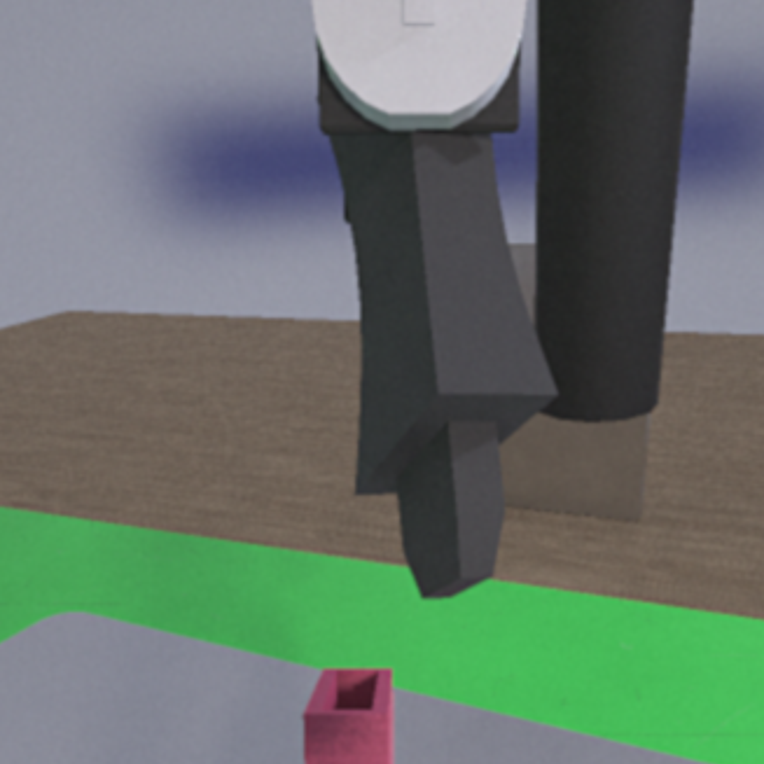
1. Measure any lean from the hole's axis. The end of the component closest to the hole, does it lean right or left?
It leans right.

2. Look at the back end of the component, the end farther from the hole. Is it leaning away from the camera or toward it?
Away

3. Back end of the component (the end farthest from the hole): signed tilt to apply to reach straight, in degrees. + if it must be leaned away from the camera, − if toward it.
-16°

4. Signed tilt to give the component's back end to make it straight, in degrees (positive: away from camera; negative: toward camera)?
-16°

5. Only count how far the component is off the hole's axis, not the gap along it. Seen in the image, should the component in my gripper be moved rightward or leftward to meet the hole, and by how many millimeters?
Leftward, 13 mm

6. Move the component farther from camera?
Yes

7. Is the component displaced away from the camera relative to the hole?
No

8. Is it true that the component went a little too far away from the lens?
No
